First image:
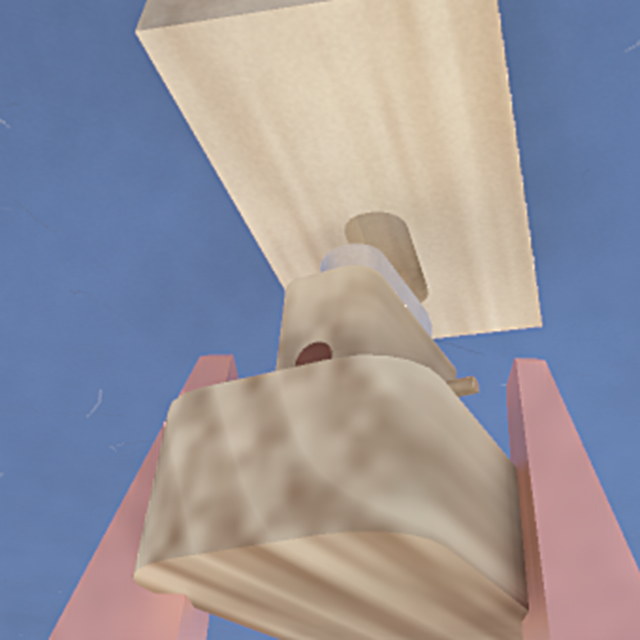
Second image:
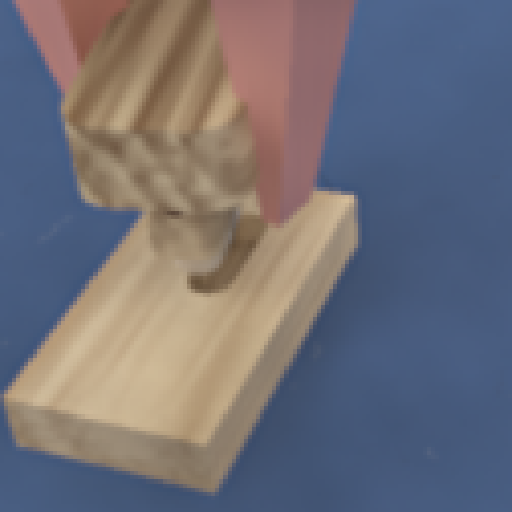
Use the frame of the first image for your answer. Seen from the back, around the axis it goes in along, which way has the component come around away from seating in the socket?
Counterclockwise

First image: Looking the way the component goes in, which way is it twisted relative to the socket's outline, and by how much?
Counterclockwise, 11°

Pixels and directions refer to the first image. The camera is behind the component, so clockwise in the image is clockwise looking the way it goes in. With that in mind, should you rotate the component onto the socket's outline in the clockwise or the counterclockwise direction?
Rotate it in the clockwise direction.

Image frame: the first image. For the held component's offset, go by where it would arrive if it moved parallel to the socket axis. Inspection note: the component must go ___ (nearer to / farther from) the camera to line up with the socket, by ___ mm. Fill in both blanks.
Farther from, 5 mm

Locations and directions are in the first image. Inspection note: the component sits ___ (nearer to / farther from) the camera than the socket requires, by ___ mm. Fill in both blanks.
Nearer to, 5 mm

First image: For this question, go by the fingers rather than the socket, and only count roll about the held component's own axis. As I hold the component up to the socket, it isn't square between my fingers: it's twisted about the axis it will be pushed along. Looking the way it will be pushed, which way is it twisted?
Counterclockwise

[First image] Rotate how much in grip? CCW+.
-25°

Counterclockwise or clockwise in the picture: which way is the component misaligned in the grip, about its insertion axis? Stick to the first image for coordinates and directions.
counterclockwise

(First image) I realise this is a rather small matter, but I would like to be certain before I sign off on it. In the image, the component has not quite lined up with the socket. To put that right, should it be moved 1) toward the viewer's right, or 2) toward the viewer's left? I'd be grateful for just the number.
1
